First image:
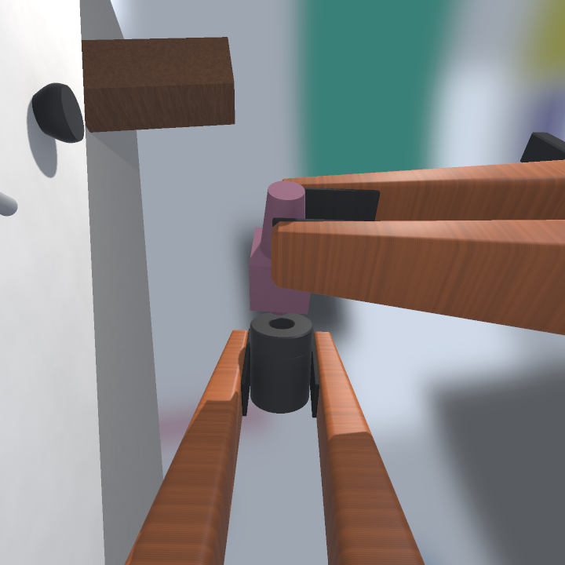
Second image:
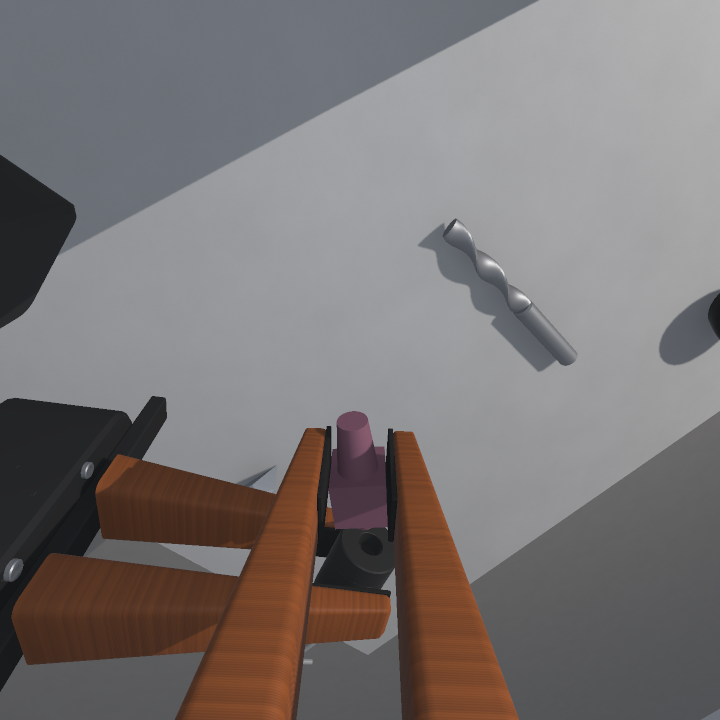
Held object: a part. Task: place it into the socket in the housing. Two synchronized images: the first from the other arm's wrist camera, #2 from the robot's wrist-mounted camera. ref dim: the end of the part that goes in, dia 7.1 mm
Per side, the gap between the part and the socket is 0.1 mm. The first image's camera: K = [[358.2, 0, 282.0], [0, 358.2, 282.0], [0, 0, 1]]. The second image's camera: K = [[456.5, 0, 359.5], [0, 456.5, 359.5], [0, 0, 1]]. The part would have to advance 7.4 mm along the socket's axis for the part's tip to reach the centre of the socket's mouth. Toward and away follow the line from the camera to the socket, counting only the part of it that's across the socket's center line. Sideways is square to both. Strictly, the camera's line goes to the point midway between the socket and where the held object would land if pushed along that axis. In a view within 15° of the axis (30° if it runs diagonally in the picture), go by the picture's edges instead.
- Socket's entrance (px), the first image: [281, 323]
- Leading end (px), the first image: [279, 305]
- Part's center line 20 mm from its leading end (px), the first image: [282, 247]
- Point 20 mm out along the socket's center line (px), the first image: [283, 255]
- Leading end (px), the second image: [364, 520]
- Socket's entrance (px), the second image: [370, 543]
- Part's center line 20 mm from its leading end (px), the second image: [357, 466]
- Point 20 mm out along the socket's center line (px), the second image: [399, 495]
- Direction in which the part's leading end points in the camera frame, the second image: [0.09, 0.86, 0.51]
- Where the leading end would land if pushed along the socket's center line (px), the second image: [354, 537]
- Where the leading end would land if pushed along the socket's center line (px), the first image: [278, 330]

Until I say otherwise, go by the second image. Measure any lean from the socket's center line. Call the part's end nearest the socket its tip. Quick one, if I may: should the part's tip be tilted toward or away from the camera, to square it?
Toward

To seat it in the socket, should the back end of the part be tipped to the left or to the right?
right

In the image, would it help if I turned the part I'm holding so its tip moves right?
No

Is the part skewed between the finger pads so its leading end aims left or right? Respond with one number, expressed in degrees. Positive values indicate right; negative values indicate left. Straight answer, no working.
7

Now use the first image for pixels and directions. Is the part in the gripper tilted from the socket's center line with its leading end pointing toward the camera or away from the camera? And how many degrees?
26° away

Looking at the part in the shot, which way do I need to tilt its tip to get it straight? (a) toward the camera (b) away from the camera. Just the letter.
a

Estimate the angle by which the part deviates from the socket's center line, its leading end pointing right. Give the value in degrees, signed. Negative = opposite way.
-1
